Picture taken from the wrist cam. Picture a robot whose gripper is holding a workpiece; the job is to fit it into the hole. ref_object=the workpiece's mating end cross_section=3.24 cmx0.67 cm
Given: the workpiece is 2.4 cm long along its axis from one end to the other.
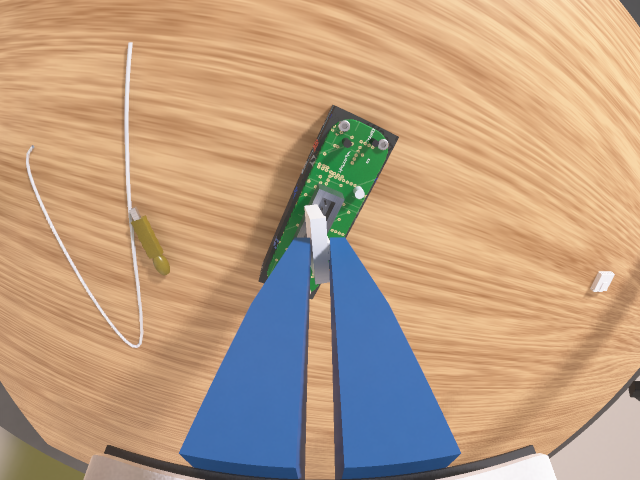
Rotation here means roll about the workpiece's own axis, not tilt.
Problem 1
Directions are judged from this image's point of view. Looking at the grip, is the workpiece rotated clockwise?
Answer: No

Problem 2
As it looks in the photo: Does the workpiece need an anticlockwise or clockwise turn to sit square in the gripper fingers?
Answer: Clockwise
